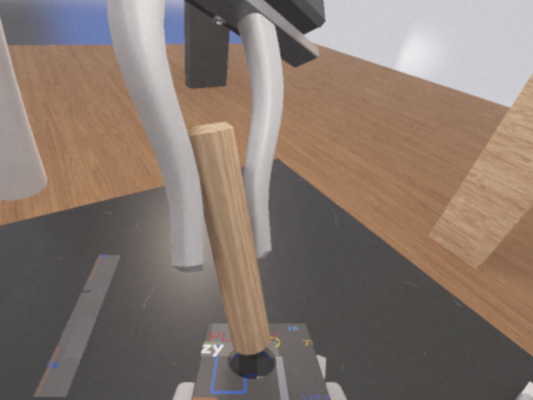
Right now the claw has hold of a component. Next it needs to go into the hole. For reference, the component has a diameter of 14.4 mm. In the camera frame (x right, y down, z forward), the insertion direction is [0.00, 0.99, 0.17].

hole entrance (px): [251, 360]
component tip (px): [251, 343]
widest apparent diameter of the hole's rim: 42 px
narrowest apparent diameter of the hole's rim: 30 px
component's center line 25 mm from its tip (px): [240, 285]
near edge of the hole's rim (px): [251, 376]
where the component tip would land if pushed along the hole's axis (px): [251, 348]
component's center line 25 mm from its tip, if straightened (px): [252, 281]
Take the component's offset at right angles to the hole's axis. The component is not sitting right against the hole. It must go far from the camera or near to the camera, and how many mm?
Near to the camera, by 6 mm.
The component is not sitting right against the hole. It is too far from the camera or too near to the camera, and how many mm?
Too far from the camera, by 6 mm.
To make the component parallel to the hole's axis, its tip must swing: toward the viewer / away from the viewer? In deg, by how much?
6° toward
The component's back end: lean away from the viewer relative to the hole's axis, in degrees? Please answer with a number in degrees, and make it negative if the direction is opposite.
-6
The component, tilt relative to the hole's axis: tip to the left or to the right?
right
